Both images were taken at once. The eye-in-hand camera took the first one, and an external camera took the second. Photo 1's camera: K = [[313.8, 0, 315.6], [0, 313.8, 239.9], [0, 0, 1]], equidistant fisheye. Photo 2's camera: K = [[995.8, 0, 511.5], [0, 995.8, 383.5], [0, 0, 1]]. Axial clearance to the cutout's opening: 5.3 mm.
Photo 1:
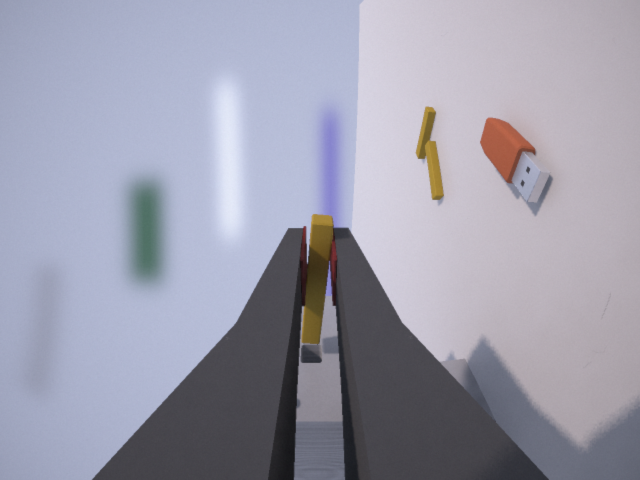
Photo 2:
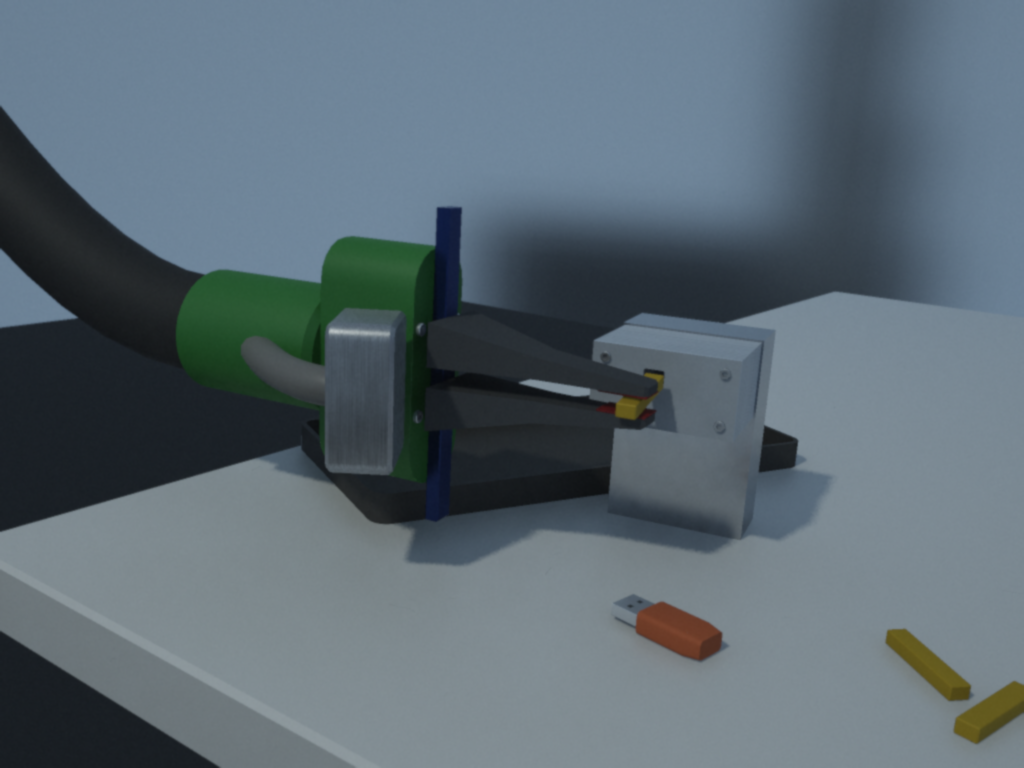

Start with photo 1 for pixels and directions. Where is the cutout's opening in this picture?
[311, 353]

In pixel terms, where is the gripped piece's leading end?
[310, 336]

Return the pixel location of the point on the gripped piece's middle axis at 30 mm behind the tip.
[320, 243]

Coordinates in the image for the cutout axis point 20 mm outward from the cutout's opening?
[310, 298]

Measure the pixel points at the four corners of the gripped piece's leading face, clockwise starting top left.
[303, 329], [318, 330], [318, 344], [302, 343]

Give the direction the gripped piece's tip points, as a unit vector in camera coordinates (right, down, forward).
[-0.09, 0.92, 0.38]

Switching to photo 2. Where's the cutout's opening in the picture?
[653, 377]

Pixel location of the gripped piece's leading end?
[654, 380]

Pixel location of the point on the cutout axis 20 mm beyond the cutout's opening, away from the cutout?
[638, 388]

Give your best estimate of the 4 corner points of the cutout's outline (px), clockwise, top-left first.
[643, 368], [664, 371], [663, 387], [642, 384]

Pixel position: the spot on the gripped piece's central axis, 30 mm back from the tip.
[631, 405]

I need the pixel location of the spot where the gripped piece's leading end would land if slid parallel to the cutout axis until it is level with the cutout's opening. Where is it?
[658, 377]

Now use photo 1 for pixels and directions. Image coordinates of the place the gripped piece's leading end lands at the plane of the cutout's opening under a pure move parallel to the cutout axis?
[310, 349]

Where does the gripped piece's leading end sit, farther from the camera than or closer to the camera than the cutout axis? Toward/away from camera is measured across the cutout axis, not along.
farther

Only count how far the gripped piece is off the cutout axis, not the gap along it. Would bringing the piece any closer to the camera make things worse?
No

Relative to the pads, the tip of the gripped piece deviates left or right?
left

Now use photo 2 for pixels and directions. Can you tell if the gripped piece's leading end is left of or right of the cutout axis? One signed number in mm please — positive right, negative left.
1.8

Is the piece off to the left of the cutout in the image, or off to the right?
It's off to the right.
